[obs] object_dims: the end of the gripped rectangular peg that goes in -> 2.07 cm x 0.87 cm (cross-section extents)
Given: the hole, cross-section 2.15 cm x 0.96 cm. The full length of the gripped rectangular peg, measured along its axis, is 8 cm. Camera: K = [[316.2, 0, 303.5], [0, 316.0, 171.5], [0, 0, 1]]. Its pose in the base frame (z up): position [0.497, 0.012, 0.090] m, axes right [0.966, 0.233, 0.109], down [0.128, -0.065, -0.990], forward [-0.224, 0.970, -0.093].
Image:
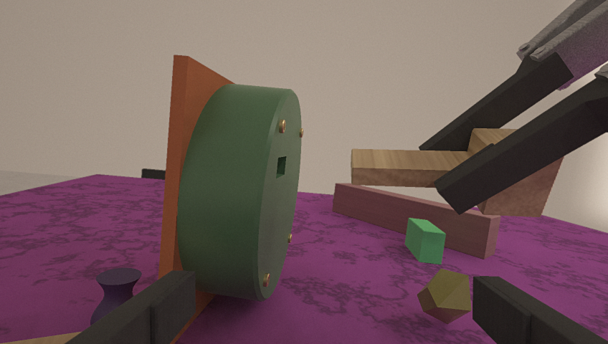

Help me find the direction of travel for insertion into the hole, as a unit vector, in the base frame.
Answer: [-0.99, -0.12, 0.00]
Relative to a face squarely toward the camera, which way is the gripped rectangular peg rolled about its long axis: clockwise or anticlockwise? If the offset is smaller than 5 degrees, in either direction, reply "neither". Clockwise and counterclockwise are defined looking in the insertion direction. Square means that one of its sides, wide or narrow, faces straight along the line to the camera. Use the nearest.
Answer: Anticlockwise
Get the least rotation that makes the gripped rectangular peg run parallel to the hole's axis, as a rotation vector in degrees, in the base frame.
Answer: [-1, 5, 0]
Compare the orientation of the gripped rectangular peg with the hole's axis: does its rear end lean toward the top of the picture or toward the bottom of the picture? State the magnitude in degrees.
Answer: Up, 5.0 degrees
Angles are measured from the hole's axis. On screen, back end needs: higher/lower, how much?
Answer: Lower, 5.0°
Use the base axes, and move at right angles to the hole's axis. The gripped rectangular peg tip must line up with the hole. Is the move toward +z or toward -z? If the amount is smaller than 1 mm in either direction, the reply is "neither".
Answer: -z
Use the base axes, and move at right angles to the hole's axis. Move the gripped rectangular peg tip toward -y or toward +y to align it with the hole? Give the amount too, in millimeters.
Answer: Hard to tell from this view: probably between 4.0 mm -y and 7.0 mm +y. A closer look or another angle would help.
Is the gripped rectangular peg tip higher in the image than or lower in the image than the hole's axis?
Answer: Higher
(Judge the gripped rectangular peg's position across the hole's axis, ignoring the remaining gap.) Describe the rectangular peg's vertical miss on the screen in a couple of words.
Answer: Too far up
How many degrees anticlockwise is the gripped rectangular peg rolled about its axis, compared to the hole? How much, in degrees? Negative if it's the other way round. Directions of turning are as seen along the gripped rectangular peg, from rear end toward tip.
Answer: 22.9
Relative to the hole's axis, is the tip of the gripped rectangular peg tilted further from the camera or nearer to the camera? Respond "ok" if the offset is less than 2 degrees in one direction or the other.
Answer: ok
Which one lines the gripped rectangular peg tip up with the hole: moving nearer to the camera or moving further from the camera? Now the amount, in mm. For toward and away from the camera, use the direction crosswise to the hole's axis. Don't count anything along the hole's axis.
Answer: Hard to tell from this view: probably between 8.0 mm nearer and 4.0 mm further. A closer look or another angle would help.
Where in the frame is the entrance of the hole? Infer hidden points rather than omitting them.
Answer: (281, 166)
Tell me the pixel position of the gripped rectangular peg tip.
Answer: (351, 165)
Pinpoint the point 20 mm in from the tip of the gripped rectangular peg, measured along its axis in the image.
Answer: (394, 167)
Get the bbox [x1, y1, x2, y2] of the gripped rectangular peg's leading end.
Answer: [350, 150, 352, 183]
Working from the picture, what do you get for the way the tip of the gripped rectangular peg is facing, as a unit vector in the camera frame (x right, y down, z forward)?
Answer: [-0.99, -0.03, 0.11]
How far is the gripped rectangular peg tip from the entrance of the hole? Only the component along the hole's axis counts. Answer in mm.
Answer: 33.1 mm
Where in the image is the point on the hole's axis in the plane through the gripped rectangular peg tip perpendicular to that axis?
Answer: (350, 174)
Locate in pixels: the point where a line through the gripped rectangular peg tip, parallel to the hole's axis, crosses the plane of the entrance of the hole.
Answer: (282, 157)
